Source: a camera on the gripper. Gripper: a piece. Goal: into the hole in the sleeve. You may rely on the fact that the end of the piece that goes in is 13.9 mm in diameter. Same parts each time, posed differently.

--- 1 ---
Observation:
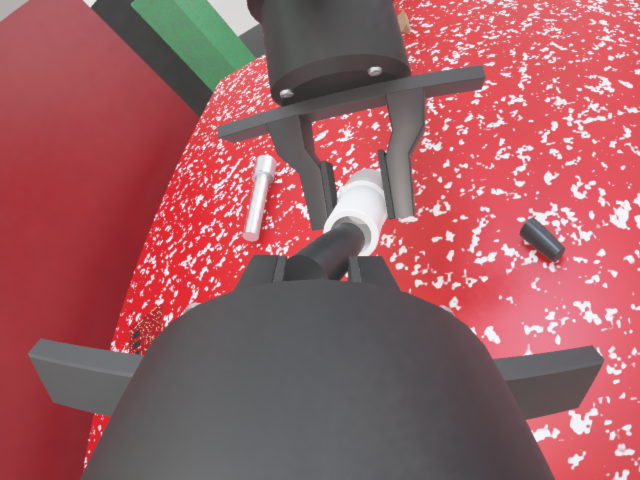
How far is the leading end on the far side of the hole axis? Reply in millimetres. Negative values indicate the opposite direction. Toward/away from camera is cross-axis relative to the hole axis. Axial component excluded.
0.0
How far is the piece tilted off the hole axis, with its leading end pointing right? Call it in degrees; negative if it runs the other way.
14
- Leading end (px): (349, 237)
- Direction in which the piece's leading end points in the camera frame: [0.49, -0.41, 0.77]

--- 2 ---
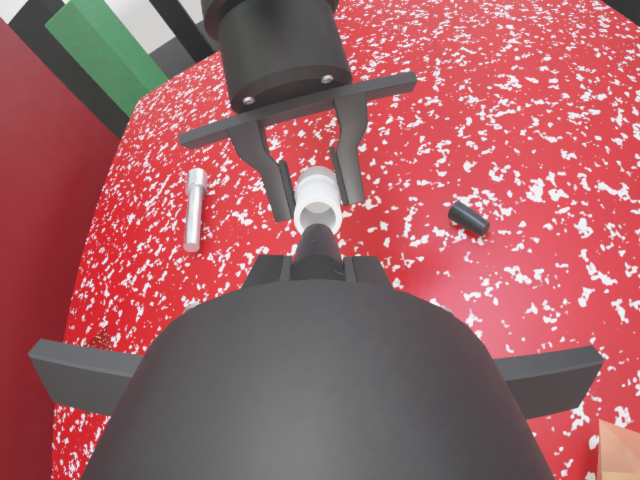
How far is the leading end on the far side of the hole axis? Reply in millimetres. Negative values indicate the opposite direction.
0.0
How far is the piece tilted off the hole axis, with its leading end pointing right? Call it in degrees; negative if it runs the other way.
0
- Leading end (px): (317, 238)
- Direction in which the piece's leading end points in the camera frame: [0.00, -0.39, 0.92]

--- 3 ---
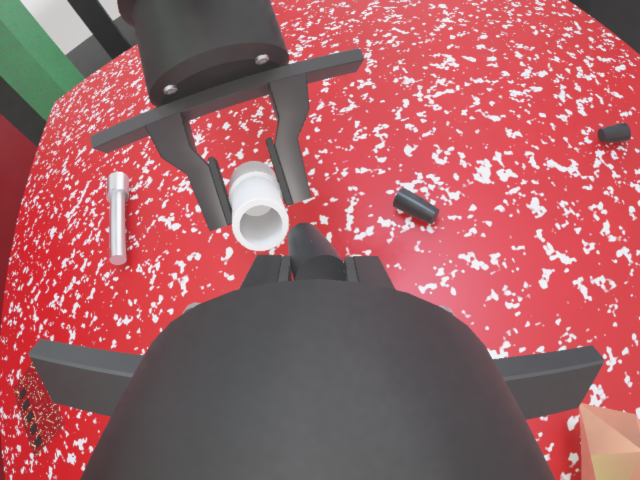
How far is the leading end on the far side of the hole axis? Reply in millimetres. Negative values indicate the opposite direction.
8.8
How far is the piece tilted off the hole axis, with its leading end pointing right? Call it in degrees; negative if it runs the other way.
0
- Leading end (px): (303, 237)
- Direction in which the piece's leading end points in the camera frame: [-0.22, -0.41, 0.89]

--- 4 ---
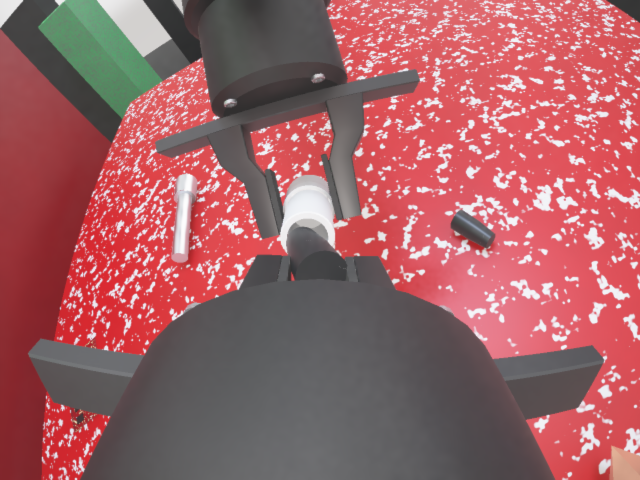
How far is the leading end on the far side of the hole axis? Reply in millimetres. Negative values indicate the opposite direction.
1.1
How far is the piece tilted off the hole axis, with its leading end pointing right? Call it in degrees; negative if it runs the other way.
-13
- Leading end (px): (302, 242)
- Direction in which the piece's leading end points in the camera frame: [-0.24, -0.32, 0.92]
